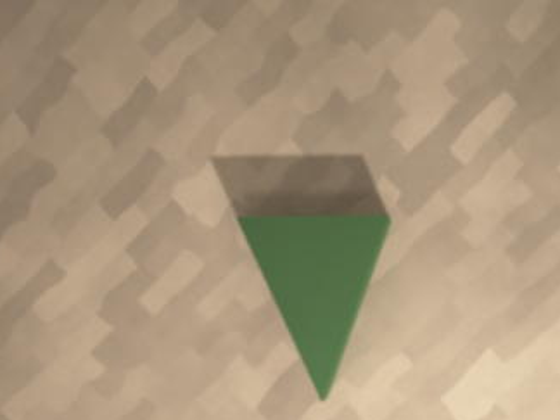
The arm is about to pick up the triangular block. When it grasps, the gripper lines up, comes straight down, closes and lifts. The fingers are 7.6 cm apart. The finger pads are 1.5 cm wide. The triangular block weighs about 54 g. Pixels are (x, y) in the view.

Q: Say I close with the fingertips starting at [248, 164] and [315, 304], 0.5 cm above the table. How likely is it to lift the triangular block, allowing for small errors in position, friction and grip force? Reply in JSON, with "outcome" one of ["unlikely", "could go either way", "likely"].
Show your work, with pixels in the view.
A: Way in: a finger hits the triangular block at [296, 312].
Answer: {"outcome": "unlikely"}
